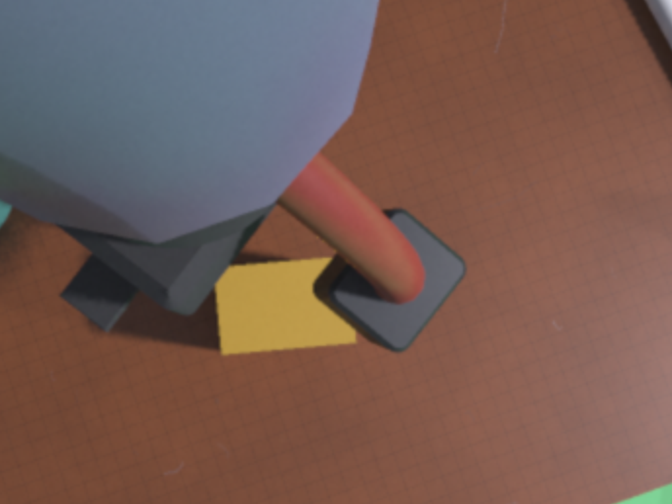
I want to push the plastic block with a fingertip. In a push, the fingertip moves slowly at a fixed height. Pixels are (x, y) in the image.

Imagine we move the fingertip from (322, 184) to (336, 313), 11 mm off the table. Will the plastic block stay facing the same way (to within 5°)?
No
